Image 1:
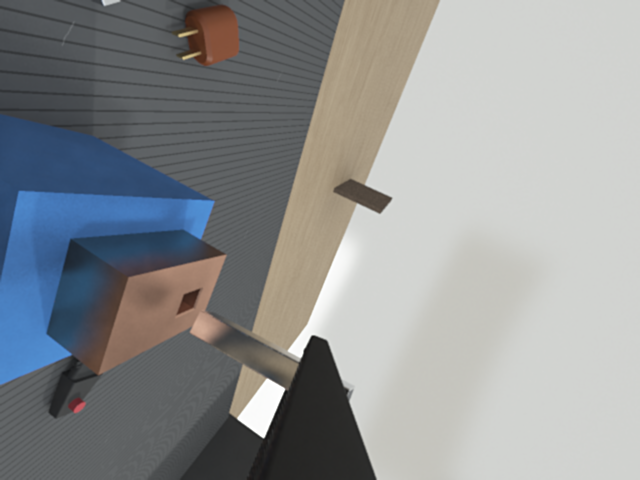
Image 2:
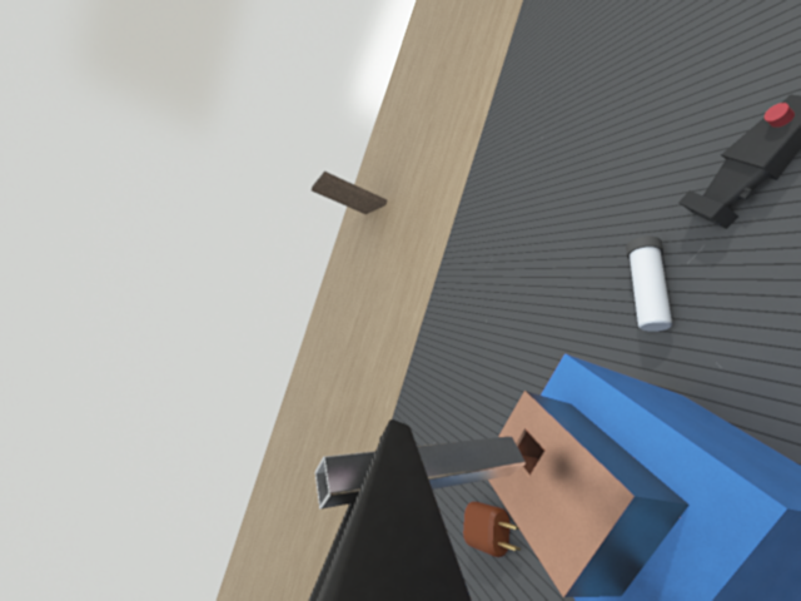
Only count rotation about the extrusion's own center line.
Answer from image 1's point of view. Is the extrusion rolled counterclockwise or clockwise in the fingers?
clockwise

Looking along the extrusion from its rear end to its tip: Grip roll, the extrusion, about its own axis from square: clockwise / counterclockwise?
clockwise

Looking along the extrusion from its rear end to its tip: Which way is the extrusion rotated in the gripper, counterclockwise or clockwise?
clockwise
